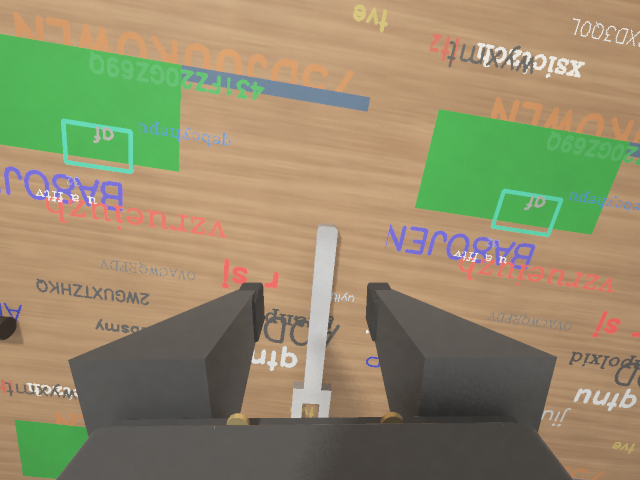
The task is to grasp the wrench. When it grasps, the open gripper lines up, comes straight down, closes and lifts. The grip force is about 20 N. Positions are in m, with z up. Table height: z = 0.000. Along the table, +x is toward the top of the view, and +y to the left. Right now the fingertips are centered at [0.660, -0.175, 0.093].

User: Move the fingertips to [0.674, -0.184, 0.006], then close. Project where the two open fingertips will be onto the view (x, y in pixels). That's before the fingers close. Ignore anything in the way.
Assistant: [295, 224] and [361, 224]

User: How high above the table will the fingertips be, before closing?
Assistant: 0.006 m

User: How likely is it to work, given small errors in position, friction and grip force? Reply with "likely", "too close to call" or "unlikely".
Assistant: too close to call

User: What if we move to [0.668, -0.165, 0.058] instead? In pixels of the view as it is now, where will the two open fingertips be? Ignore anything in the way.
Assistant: [255, 258] and [339, 258]

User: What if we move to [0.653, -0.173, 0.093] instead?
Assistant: [260, 315] and [360, 315]

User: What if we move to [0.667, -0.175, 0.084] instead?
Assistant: [266, 279] and [363, 279]

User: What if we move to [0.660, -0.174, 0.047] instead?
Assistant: [273, 264] and [351, 264]
